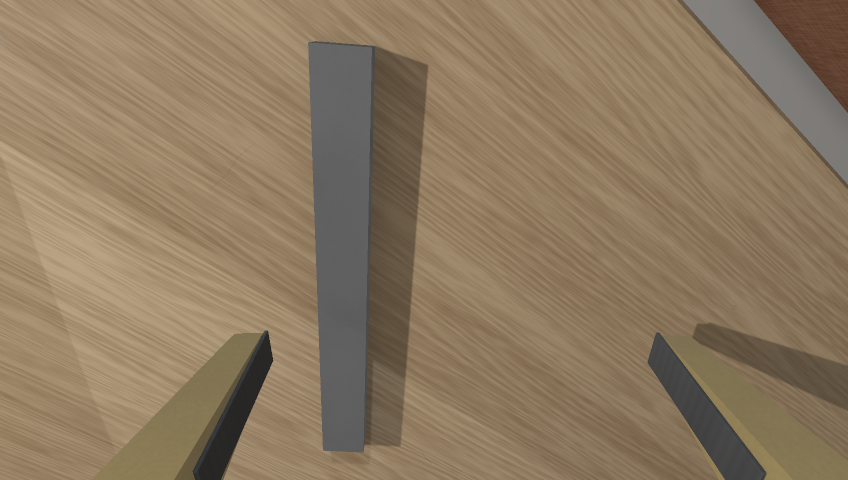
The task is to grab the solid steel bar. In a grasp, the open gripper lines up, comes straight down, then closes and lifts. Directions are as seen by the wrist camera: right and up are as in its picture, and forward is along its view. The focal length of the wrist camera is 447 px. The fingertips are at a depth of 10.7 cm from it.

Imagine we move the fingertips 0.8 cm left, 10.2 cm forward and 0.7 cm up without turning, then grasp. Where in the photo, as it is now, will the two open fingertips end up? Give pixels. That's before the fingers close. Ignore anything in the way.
(329, 279) and (524, 280)

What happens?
A finger hits the solid steel bar on the way in.

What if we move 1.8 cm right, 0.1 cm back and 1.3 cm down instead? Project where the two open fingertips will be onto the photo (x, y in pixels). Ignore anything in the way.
(346, 402) and (729, 404)

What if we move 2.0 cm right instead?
(356, 345) and (736, 347)
